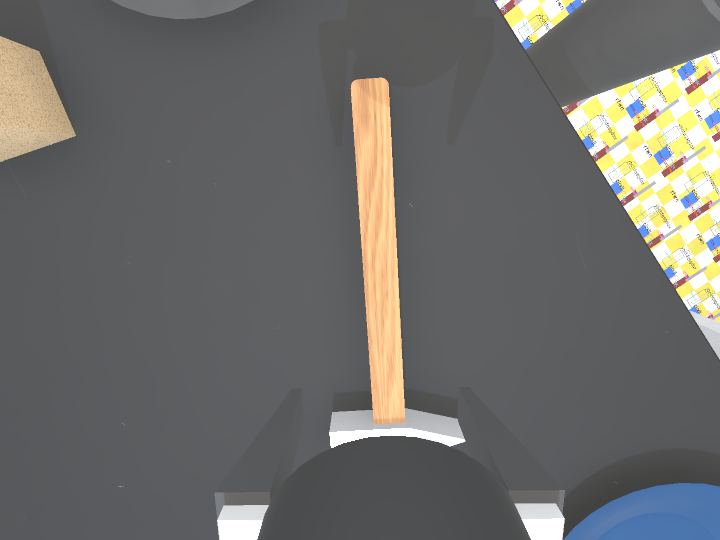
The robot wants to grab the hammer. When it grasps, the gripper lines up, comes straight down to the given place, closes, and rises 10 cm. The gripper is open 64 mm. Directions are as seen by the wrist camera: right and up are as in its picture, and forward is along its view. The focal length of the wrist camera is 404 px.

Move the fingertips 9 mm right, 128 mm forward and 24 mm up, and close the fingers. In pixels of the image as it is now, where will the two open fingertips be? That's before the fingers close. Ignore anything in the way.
[339, 313] and [427, 312]

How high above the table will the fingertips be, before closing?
16 mm

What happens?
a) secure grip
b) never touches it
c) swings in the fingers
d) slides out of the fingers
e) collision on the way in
c

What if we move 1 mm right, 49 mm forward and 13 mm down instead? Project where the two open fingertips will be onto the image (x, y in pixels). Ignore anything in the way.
[317, 399] and [437, 398]

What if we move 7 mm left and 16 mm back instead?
[277, 418] and [448, 417]

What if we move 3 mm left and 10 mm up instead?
[295, 381] and [450, 379]

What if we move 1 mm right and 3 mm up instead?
[304, 396] and [459, 395]
